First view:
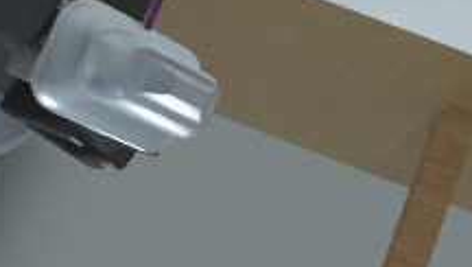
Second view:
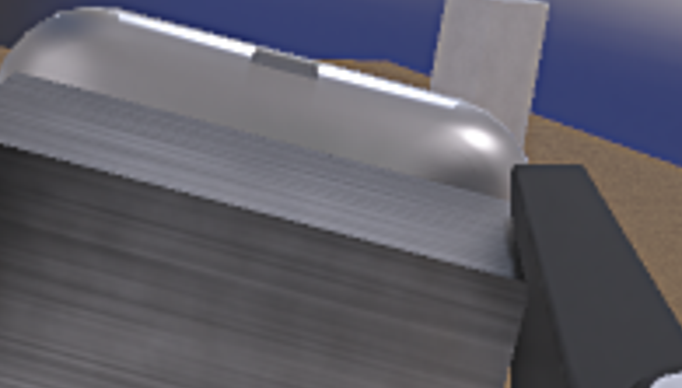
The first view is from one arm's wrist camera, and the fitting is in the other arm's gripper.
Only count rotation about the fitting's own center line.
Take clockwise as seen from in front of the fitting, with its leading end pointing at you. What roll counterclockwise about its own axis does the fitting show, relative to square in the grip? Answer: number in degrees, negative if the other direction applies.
15
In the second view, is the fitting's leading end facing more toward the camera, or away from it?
away
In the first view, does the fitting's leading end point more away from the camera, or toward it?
toward
